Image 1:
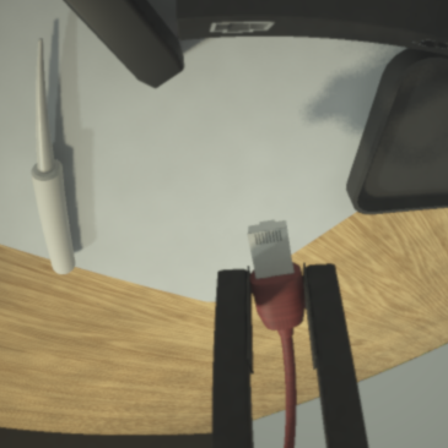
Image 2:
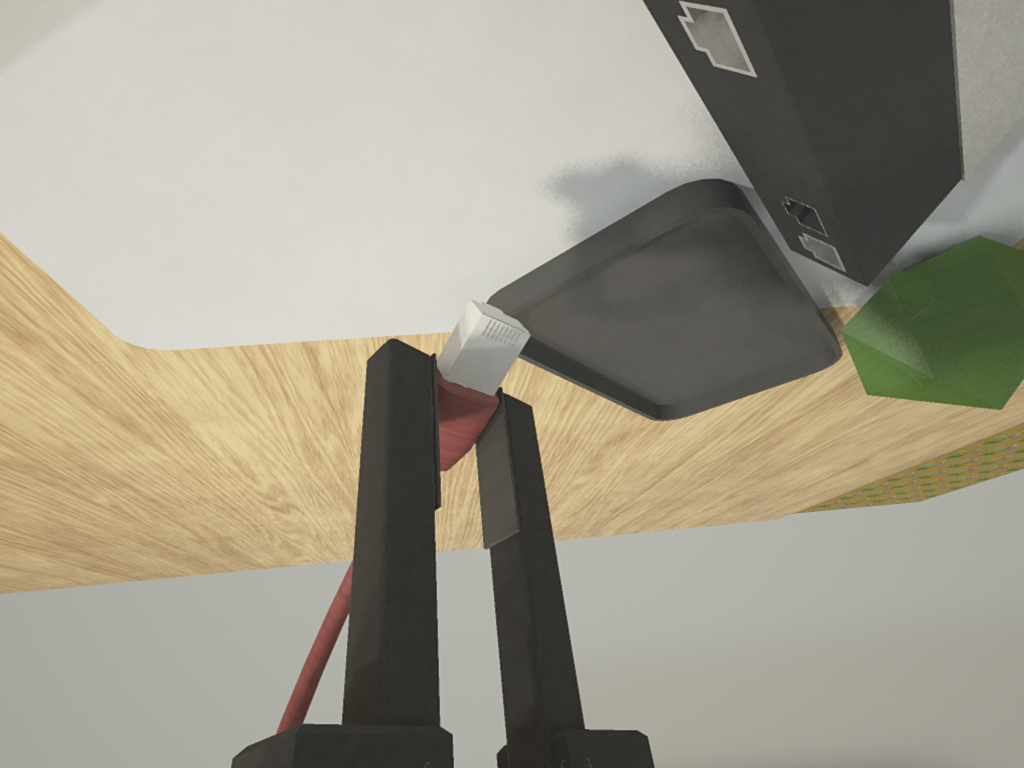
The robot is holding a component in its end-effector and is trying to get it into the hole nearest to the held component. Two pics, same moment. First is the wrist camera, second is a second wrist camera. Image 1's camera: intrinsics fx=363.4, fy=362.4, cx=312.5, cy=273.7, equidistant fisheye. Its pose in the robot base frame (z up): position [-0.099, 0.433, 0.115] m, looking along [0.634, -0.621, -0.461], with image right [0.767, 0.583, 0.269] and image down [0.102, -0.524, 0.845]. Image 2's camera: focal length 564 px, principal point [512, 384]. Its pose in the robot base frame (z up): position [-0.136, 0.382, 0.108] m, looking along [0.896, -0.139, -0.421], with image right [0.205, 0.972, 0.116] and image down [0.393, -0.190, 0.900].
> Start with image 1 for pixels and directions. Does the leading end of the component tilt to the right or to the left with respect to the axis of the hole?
left
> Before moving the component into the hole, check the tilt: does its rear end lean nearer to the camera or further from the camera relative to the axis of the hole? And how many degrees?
further, 0.2°
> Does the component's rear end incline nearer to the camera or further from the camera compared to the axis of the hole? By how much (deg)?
further, 0.2°
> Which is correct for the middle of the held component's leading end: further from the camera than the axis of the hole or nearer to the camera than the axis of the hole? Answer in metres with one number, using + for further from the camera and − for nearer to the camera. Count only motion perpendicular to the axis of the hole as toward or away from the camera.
0.0115
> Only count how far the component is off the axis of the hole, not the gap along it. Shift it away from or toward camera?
Toward
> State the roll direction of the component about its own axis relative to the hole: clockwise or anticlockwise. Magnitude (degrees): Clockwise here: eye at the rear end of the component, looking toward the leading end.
anticlockwise, 12.0°
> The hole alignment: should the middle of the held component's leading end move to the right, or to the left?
left
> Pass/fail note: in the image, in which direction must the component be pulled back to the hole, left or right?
Left
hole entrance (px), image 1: [241, 26]
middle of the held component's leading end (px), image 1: [267, 226]
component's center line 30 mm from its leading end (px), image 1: [282, 311]
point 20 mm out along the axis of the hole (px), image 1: [243, 106]
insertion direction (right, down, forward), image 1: [-0.01, -0.89, -0.45]
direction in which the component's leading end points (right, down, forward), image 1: [-0.11, -0.88, -0.46]
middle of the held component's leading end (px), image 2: [501, 316]
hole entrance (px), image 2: [719, 39]
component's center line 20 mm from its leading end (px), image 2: [451, 400]
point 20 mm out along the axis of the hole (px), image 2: [635, 155]
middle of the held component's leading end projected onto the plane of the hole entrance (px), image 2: [686, 57]
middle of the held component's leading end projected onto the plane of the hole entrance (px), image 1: [260, 34]
